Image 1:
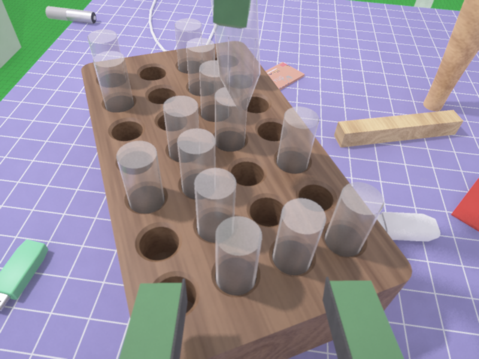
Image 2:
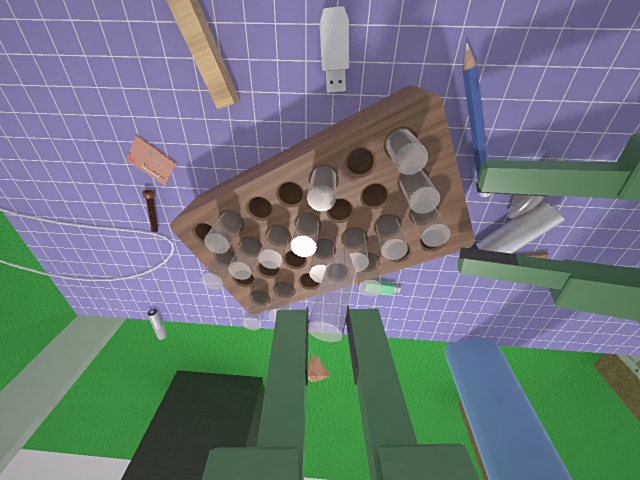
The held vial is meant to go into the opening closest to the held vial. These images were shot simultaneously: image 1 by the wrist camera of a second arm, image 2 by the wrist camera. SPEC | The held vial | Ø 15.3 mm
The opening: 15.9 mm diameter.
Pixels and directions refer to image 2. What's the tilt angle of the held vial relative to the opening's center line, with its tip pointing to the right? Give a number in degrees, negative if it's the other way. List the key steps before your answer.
Tip at [345, 252]
30 mm back along its center line: [333, 296]
If it were straight, that would be at [346, 292]
The difference has a component of 13.2 px to the left
At about 2.21 px/mm, that's 13.2 / 2.21 = 6.0 mm
Its rear end leans asin(6.0 / 30) = 12° that way, so its tip points to the right
So: +12
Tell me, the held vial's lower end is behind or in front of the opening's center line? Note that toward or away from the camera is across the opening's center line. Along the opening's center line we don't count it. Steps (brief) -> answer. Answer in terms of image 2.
Image 2: tip at [345, 252], opening at [340, 210]
Image 1: tip at [242, 107], opening at [247, 171]
Let g be the gap along the axis, d the offset away from image 2's camera, and s the offset to the right in image 2
s ≈ 2.9 mm
In image 2 it looks 22.3 mm out along the axis: 0.47 g + 0.88 d - 0.02 s = 22.3
In image 1 it looks 24.5 mm out along the axis: 0.68 g - 0.03 d - 0.73 s = 24.5
Solving: g = 39.3 mm, d = 4.4 mm
So: Behind
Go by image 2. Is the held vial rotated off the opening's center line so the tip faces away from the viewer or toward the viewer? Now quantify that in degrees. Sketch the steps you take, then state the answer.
If it were straight, the held vial would be seen about 37° from end-on
It's seen about 45° from end-on
Its rear end leans 45 - 37 = 8° away from the viewer, so its tip points toward the viewer
So: Toward, 8°
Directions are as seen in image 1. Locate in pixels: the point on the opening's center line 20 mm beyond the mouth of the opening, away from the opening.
[250, 140]
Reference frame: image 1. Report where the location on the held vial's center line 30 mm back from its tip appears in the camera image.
[236, 28]
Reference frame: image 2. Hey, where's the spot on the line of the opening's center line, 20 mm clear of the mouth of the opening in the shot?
[340, 226]
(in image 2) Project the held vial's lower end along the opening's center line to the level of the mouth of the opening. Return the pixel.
[344, 216]
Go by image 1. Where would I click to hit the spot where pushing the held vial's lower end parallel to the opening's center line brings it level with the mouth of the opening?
[238, 175]
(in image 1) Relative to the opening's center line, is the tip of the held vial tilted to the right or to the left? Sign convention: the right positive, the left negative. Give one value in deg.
+7
